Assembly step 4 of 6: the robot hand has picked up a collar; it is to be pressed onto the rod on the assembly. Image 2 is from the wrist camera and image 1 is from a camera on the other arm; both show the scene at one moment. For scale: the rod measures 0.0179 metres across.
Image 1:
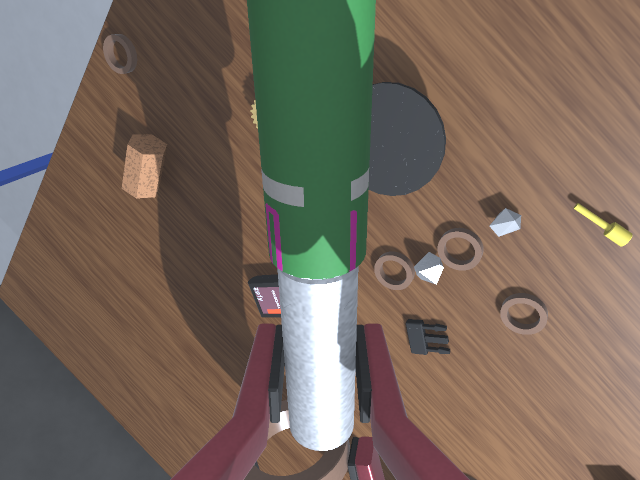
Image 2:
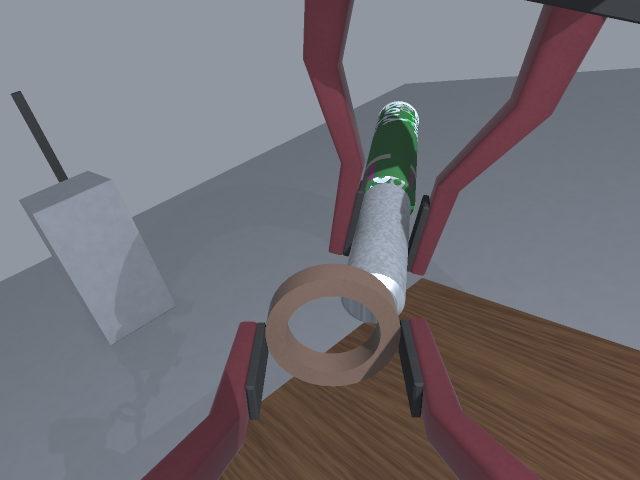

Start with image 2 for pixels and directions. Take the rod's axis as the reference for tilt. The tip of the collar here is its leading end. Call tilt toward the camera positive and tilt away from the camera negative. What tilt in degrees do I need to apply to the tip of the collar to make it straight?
+5.8°
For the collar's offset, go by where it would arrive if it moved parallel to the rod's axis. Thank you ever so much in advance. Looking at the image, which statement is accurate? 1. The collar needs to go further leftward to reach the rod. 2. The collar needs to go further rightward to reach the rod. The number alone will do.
2
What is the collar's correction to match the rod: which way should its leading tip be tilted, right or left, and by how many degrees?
Right, 9.1 degrees
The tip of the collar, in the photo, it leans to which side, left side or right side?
left
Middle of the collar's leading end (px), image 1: (289, 440)
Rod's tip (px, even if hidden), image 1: (321, 426)
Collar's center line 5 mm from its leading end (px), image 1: (292, 452)
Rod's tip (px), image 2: (371, 303)
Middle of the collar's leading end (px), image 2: (332, 318)
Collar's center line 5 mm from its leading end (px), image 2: (332, 330)
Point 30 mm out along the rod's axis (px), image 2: (359, 389)
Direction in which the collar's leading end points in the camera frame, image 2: [0.01, -0.47, 0.88]
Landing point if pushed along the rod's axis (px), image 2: (336, 299)
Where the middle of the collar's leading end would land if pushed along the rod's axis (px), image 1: (288, 422)
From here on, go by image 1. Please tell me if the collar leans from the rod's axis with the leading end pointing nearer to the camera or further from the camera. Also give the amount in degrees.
Further, 6.9 degrees
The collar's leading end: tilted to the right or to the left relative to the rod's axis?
Left
